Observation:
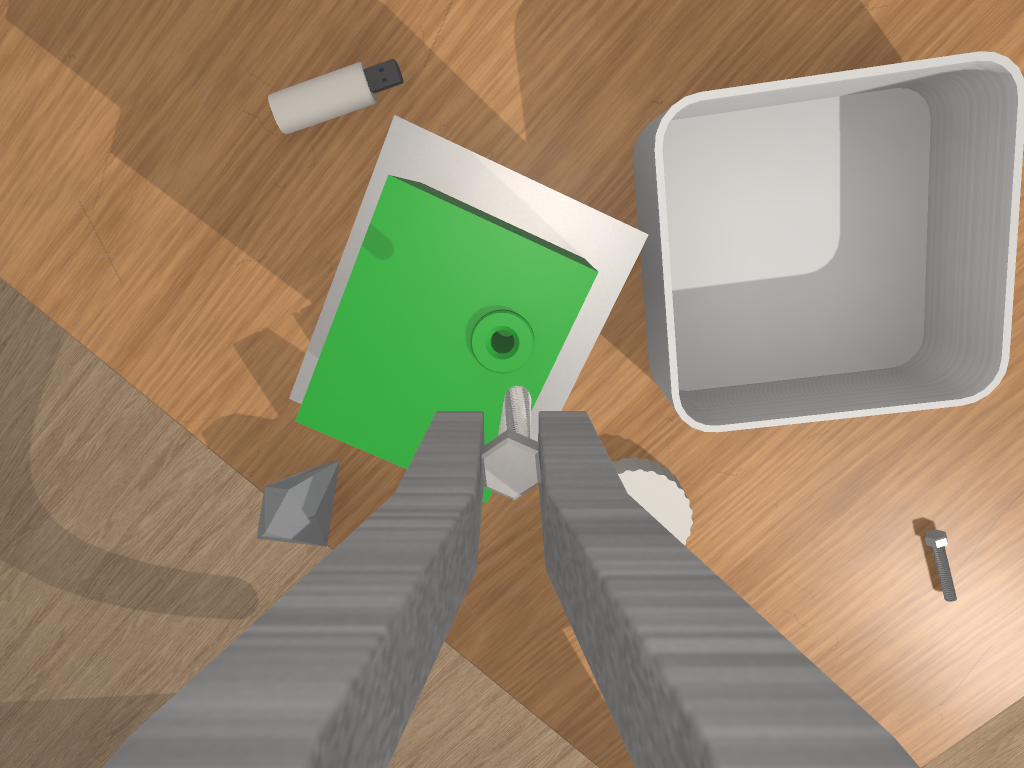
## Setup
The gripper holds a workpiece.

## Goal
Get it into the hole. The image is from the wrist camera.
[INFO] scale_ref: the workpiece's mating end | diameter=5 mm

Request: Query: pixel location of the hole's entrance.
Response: (502, 342)
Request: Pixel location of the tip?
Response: (517, 398)
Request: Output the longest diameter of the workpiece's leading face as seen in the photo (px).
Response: 26 px
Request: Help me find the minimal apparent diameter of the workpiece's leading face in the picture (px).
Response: 25 px
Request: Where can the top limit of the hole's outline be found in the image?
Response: (502, 330)
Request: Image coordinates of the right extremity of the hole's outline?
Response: (514, 342)
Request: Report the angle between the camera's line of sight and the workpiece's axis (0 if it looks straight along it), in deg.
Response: 17°
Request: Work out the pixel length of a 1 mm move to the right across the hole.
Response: 4.6
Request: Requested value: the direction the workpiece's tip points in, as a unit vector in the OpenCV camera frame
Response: [0.04, -0.26, 0.97]
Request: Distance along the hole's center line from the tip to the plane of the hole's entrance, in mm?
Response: Hard to tell when looking along the axis: probably 14 to 29 mm. A side view would help.
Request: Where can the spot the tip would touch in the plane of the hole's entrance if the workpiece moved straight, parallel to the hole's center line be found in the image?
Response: (520, 367)
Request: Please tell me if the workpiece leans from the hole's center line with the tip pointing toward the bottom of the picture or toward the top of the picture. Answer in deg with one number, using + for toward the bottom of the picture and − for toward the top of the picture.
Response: 0
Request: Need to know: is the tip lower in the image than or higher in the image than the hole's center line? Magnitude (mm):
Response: lower, 5 mm
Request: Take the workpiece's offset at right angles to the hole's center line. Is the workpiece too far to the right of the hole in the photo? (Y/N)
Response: Y
